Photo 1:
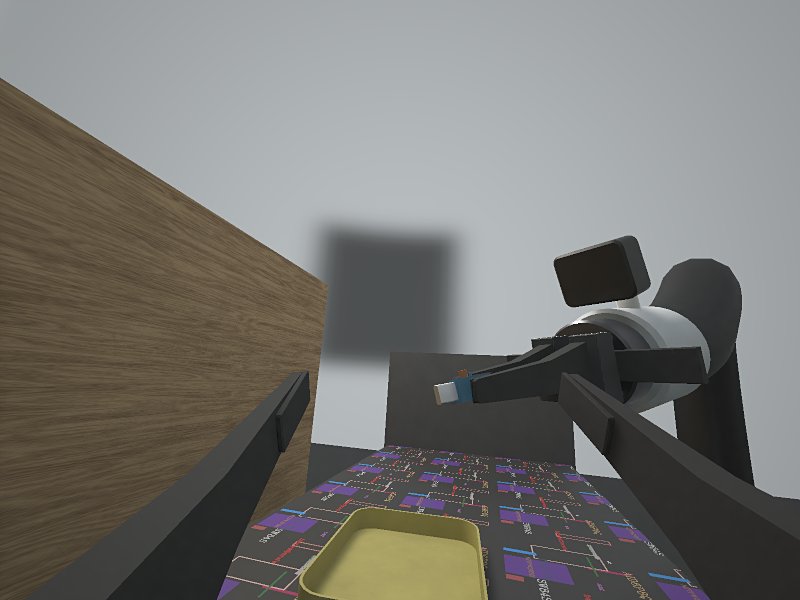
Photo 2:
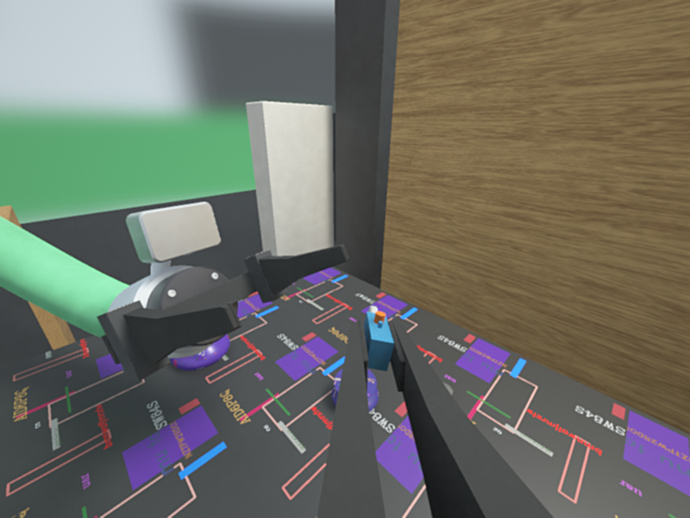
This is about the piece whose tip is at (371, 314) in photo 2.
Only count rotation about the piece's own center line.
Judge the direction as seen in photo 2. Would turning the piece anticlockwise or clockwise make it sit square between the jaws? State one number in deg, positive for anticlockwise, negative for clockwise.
11
